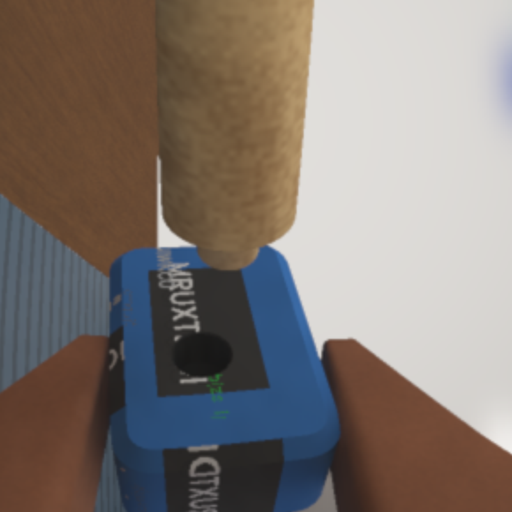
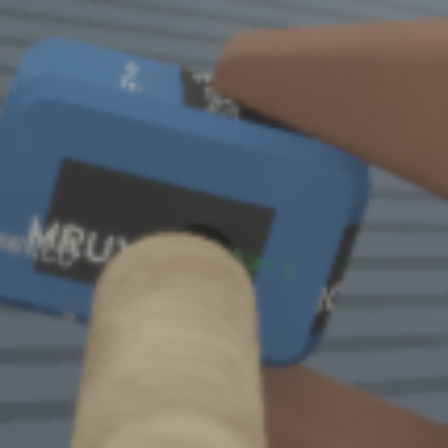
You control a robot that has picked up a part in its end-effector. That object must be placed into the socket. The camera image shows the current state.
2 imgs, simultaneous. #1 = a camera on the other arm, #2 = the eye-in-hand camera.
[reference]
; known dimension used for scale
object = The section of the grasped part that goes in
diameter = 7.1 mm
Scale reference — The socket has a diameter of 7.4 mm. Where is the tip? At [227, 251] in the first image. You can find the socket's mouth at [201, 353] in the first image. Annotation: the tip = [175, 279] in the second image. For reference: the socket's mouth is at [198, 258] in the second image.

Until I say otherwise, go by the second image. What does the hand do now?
Move the part 2.3 mm to the right and 4.0 mm further from the camera. Then push it straight in.
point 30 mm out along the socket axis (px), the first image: [206, 148]
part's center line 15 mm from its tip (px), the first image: [230, 138]
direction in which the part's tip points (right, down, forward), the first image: [-0.02, 0.89, 0.46]
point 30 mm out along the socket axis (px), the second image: [202, 395]
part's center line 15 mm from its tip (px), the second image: [172, 352]
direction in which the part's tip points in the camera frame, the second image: [0.03, -0.34, 0.94]
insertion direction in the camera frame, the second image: [0.01, -0.33, 0.94]
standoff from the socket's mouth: 14.0 mm
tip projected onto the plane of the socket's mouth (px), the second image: [175, 224]
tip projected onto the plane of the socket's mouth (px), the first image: [223, 333]

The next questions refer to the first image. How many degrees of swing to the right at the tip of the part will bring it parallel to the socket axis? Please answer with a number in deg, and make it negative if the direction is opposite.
-1
